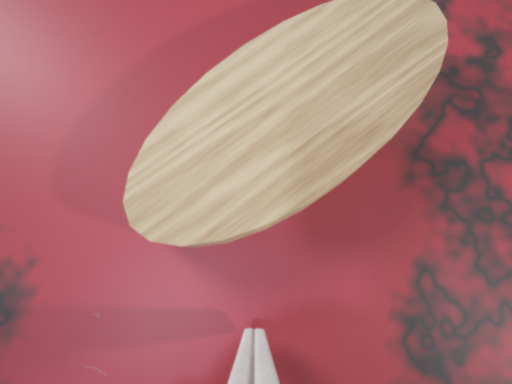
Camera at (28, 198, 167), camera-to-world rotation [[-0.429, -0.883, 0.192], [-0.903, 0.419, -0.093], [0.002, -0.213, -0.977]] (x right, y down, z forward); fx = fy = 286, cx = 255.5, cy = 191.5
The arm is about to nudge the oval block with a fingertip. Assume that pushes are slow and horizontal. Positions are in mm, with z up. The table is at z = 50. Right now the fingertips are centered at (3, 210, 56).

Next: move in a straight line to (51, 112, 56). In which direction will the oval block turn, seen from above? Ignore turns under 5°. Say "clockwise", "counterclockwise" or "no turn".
no turn
